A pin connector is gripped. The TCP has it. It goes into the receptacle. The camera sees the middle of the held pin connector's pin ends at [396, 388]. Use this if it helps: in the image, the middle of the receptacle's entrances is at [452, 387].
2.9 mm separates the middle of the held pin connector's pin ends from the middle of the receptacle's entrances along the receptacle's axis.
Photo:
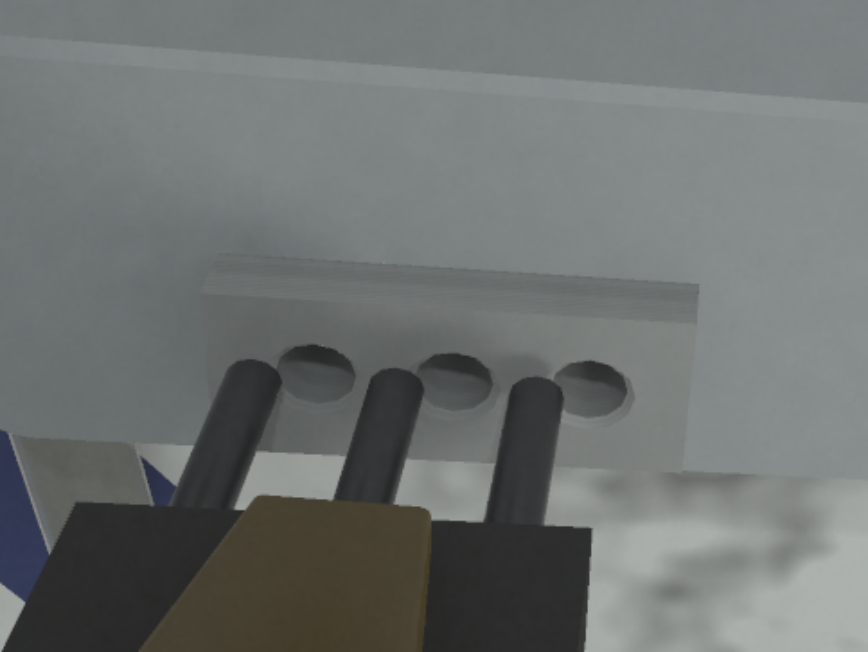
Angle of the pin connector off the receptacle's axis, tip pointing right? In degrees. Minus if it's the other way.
0

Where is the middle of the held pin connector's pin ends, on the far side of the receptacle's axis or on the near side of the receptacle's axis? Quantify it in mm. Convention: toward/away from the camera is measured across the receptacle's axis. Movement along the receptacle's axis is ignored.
1.4 mm to the near side

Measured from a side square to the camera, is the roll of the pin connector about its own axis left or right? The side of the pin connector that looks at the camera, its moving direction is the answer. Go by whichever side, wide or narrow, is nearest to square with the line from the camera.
Left

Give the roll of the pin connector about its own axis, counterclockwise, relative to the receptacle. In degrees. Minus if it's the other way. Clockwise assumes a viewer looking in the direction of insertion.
0

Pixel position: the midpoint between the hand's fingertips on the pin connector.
[349, 599]

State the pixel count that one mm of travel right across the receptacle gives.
11.4

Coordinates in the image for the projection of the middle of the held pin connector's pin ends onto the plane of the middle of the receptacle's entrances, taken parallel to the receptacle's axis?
[402, 365]

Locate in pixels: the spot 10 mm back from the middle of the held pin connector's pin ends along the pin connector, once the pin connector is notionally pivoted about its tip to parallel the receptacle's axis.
[372, 474]
